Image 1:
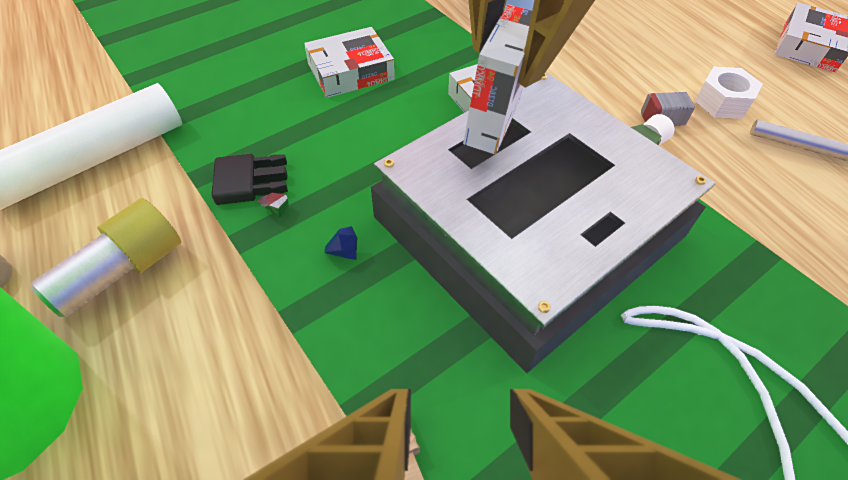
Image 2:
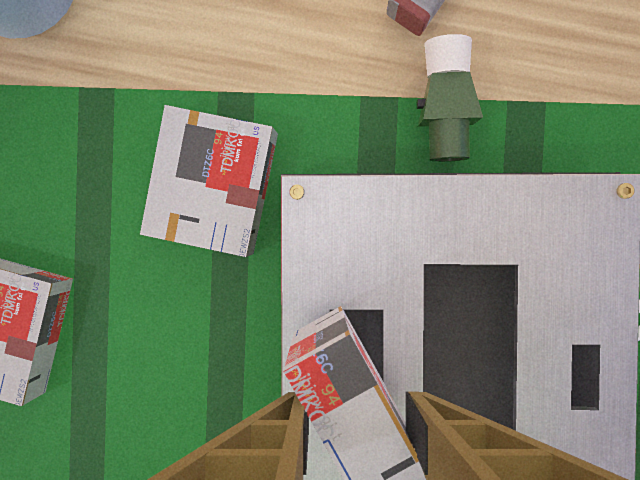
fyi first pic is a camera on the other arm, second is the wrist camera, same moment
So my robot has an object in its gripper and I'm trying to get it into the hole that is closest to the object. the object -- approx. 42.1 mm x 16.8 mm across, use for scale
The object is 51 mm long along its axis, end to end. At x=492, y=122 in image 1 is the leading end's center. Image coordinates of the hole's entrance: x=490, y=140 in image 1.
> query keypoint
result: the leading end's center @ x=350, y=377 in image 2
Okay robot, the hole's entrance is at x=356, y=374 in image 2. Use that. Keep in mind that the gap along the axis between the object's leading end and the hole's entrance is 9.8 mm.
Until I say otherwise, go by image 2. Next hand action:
Swing the object's tail end 3.0 degrees to the left and 2.1 degrees away from the viewer, pivoting on its leading end. Roll it 29.1 degrees clockwise, as seen from its tail end. Move the object 2.0 mm to the right and 1.8 mm away from the viewer. Then push it straight in.

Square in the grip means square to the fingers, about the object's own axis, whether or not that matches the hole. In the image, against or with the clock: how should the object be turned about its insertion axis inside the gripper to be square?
with the clock

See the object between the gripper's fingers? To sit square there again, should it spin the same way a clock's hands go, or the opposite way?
It should spin the same way as a clock's hands, by 29.1°.
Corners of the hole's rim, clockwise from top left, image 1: x=447, y=149, x=507, y=114, x=531, y=132, x=471, y=169
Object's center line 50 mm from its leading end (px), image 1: x=512, y=34
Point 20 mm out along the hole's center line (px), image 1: x=494, y=110
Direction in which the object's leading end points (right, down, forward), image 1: [-0.07, 0.58, 0.81]
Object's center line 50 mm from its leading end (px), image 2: x=363, y=435
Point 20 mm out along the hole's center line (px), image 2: x=357, y=393
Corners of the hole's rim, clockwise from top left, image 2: x=329, y=309, x=383, y=309, x=383, y=438, x=329, y=437
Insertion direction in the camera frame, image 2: [0.05, -0.04, 1.00]
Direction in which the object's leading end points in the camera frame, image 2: [0.00, 0.00, 1.00]
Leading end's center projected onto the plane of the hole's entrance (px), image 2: x=350, y=368
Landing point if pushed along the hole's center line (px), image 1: x=490, y=137

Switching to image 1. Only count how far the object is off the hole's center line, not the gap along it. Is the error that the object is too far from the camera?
Yes

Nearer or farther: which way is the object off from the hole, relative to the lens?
Farther

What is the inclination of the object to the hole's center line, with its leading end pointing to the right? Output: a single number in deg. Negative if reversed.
-3.7

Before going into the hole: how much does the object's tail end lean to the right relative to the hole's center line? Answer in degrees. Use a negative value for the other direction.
3.7
